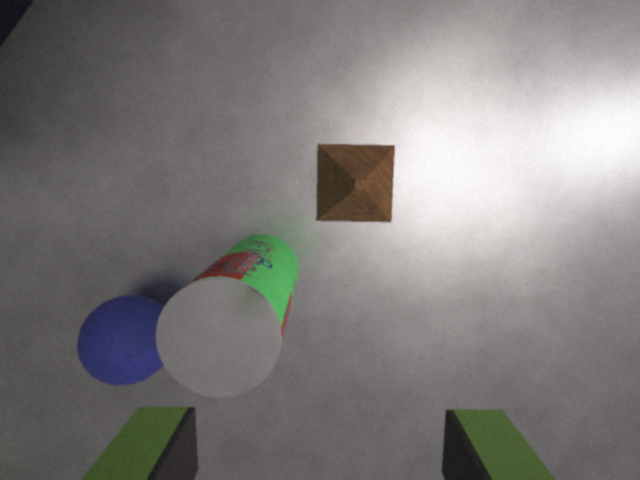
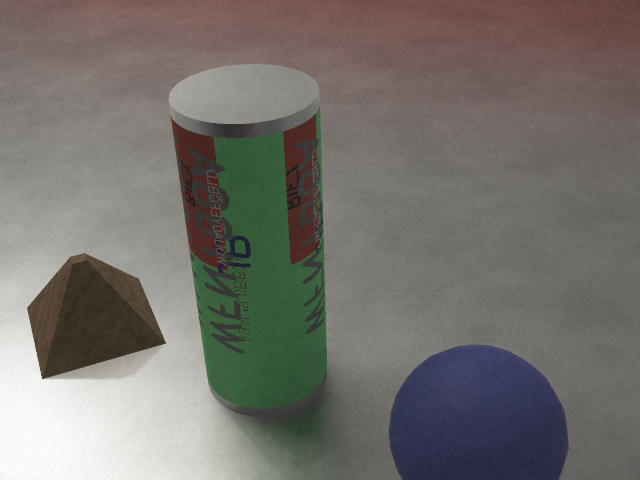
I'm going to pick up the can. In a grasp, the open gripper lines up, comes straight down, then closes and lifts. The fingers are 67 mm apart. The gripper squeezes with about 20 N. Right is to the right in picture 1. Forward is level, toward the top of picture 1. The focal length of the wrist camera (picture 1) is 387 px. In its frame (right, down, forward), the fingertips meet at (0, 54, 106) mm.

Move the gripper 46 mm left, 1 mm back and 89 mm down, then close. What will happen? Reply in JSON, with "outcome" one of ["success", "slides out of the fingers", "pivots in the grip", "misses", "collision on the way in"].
{"outcome": "success"}
